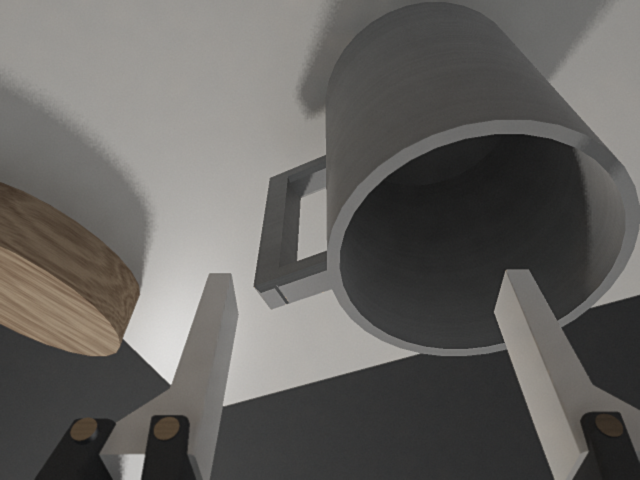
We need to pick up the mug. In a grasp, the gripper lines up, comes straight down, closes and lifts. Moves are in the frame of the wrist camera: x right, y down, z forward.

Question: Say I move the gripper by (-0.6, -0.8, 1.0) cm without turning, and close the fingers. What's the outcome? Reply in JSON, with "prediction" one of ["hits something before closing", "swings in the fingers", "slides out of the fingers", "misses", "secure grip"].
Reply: {"prediction": "secure grip"}

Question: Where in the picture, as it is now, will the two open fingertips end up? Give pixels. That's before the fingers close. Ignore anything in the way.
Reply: (221, 261) and (467, 258)

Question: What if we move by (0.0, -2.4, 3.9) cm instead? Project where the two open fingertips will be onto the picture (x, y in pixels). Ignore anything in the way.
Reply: (254, 211) and (458, 208)
